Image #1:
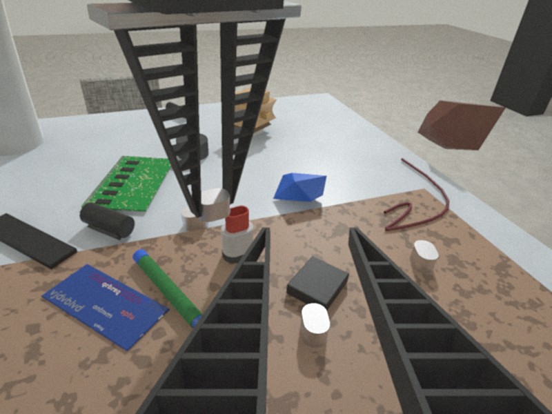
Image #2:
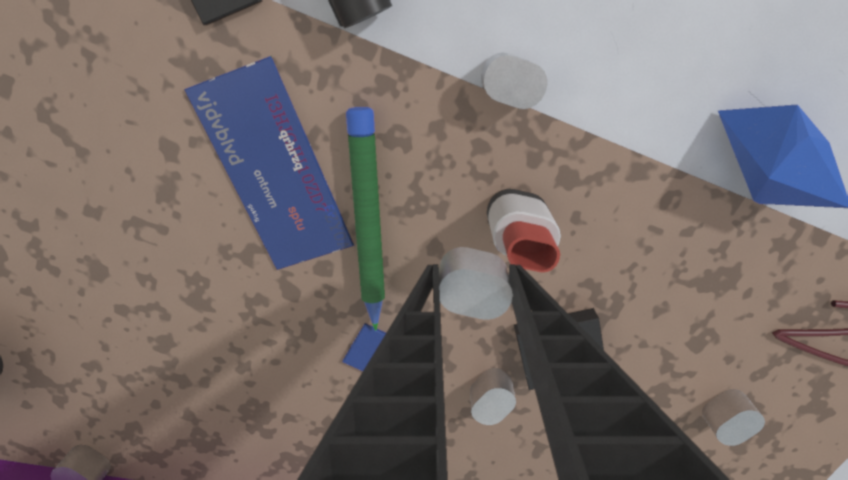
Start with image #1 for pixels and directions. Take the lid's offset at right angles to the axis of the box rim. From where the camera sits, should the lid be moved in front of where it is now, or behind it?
behind

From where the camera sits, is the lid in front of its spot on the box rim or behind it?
in front

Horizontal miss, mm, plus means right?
-15.4 mm

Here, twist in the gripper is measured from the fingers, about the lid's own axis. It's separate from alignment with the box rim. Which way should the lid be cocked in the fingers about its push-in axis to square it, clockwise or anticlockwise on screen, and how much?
anticlockwise, 14°

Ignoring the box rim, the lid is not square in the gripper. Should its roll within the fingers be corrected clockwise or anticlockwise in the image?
Anticlockwise

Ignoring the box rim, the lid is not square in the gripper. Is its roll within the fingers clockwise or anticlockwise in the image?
Clockwise

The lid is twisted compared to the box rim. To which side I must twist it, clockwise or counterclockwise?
Counterclockwise
